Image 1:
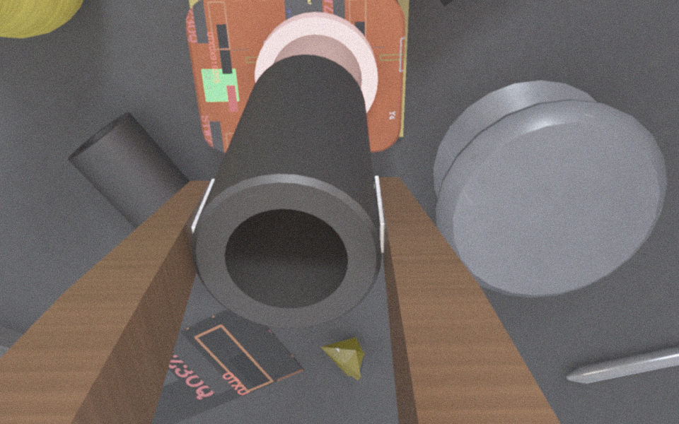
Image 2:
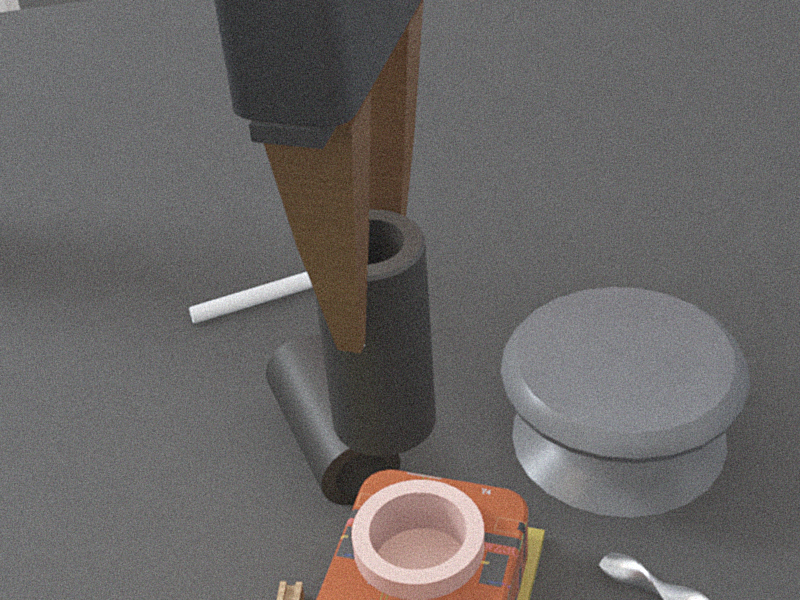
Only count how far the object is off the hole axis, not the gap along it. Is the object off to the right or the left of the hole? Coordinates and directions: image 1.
It's off to the left.

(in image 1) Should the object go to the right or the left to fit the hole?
It should go to the right.

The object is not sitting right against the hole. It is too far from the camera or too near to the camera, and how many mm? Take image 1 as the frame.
Too near to the camera, by 8.9 mm.
